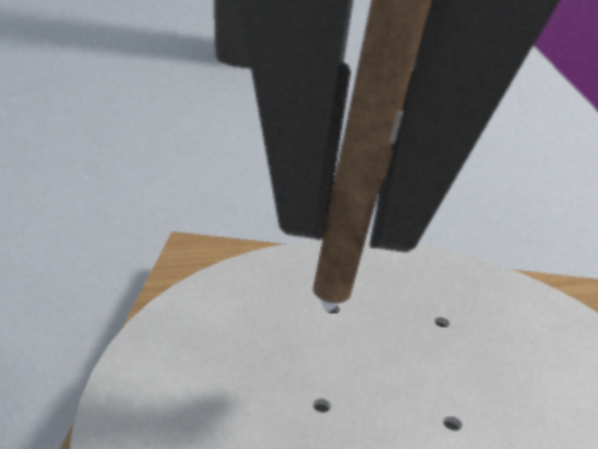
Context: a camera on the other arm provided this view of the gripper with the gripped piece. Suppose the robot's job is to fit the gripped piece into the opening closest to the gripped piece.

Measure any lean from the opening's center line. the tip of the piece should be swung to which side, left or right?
right
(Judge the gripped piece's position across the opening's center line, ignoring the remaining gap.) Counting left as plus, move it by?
-2 mm
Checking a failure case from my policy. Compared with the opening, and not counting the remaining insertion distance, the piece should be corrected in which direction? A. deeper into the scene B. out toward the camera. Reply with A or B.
B
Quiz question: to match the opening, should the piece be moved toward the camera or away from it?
Toward it
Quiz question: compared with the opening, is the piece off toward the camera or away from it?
Away from it
